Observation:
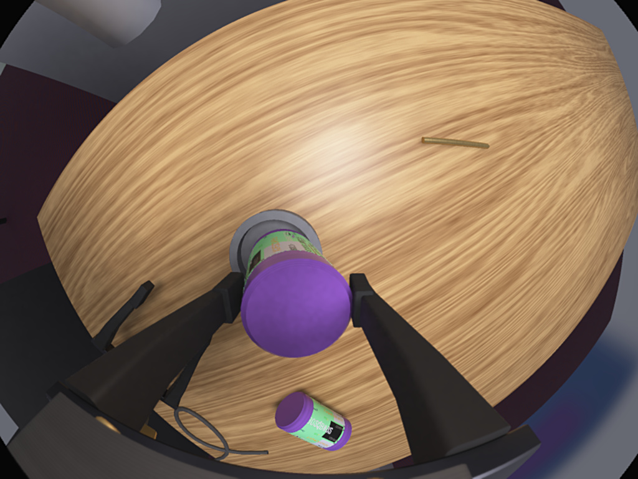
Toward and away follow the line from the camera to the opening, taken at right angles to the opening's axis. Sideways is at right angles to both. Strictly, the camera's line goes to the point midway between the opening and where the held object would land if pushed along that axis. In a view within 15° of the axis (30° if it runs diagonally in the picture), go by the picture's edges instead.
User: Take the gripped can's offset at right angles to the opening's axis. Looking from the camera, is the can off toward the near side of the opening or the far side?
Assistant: Near side
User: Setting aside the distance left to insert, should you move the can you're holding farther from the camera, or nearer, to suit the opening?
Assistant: Farther
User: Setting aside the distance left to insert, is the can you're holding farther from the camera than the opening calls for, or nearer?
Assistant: Nearer
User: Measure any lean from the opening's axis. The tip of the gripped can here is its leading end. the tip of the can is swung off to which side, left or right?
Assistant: left
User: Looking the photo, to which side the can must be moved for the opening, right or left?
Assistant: Left
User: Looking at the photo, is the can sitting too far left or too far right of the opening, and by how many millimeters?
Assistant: Too far right, 5 mm
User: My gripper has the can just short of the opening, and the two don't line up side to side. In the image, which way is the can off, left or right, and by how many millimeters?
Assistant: Right, 5 mm
